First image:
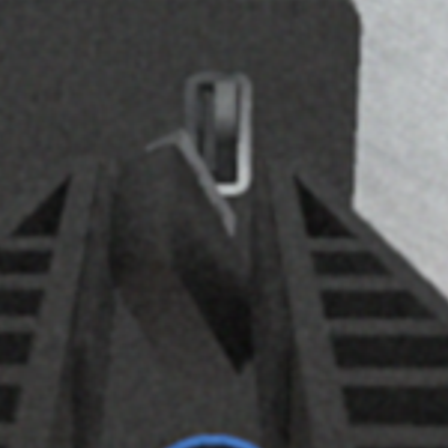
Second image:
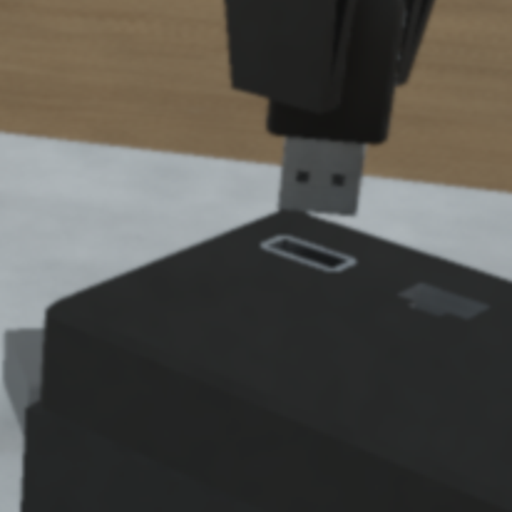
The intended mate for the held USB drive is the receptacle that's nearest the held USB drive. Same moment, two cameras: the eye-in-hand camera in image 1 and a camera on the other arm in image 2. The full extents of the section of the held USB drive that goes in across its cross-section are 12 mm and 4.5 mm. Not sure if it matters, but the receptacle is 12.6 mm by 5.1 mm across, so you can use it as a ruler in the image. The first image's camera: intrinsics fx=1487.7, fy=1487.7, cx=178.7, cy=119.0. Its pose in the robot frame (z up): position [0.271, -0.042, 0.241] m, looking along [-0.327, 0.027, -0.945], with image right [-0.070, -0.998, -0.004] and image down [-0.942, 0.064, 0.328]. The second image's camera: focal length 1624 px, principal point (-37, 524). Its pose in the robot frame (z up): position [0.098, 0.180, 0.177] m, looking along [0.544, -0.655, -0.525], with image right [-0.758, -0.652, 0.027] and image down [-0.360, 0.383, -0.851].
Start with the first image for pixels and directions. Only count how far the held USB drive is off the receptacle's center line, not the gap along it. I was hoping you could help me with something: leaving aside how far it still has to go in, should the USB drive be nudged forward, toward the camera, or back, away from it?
forward
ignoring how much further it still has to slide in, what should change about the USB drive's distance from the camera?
make it closer
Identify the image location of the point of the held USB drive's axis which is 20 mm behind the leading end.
(183, 255)
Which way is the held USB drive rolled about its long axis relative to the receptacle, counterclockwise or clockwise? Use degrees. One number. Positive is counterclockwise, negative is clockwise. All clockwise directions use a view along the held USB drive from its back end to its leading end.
+29
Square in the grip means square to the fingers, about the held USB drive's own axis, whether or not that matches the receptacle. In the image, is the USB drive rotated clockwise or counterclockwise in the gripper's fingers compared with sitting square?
counterclockwise
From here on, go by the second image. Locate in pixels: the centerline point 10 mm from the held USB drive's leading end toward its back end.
(325, 146)
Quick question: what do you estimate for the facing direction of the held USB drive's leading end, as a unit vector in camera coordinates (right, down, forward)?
[0.00, 0.84, 0.55]
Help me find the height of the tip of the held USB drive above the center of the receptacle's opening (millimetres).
9.0
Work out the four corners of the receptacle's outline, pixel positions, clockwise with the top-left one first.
(265, 246), (284, 238), (350, 261), (332, 269)
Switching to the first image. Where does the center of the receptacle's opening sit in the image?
(217, 133)
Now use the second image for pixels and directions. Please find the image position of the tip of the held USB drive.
(317, 208)
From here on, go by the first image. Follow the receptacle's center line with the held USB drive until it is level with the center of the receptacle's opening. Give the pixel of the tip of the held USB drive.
(191, 152)
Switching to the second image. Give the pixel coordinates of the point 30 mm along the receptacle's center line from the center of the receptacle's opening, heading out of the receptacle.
(335, 65)
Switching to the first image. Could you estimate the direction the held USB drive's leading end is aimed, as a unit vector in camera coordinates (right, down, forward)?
[0.05, -0.33, 0.94]
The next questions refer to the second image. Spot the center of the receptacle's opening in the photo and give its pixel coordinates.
(307, 253)
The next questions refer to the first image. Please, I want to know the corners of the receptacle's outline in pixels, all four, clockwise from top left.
(195, 81), (240, 81), (238, 184), (195, 184)
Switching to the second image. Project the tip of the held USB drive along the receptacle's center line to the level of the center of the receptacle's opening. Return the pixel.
(309, 262)
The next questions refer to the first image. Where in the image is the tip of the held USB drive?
(191, 181)
